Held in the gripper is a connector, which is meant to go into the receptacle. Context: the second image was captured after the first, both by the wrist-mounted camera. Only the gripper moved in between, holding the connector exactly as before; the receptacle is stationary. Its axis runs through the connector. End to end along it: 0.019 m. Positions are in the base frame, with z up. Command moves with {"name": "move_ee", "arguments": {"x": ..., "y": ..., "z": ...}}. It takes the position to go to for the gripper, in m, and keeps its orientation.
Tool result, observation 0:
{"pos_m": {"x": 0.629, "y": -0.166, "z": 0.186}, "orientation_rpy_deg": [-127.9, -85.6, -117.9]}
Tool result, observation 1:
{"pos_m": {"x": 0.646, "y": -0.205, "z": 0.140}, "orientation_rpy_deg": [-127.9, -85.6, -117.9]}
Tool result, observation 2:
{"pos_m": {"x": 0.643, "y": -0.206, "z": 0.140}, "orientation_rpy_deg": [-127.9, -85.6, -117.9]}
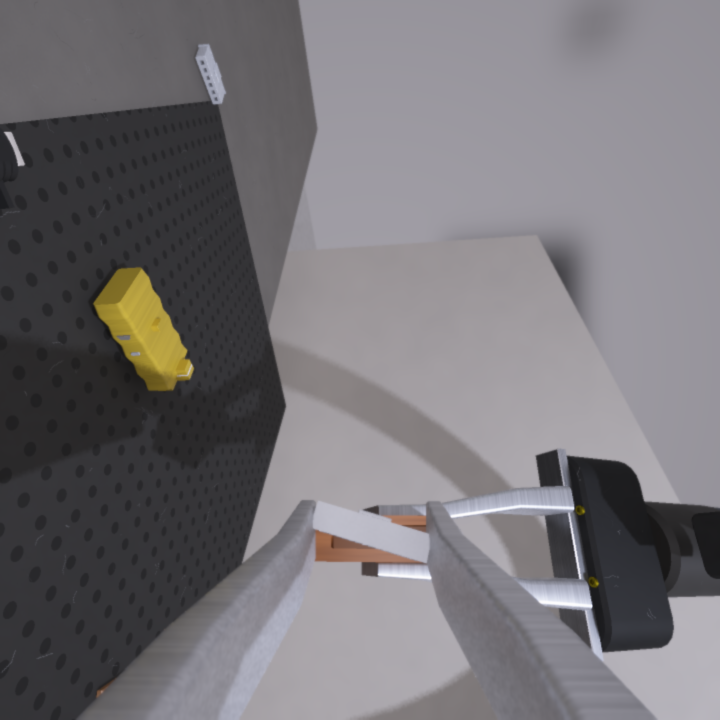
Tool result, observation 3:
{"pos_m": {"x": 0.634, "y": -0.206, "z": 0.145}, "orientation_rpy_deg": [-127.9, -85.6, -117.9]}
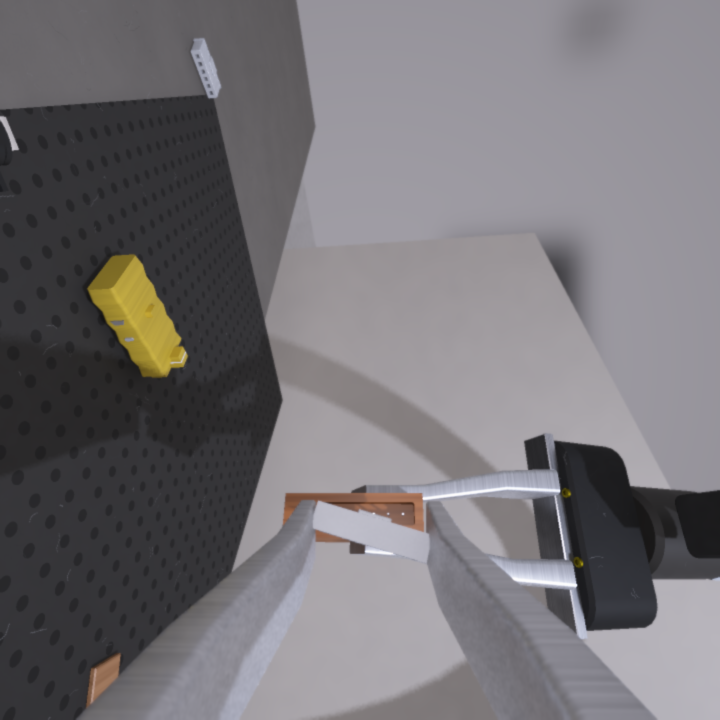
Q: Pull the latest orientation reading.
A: [-127.9, -85.6, -117.9]
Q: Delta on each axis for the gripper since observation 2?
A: {"x": -0.009, "y": 0.000, "z": 0.005}
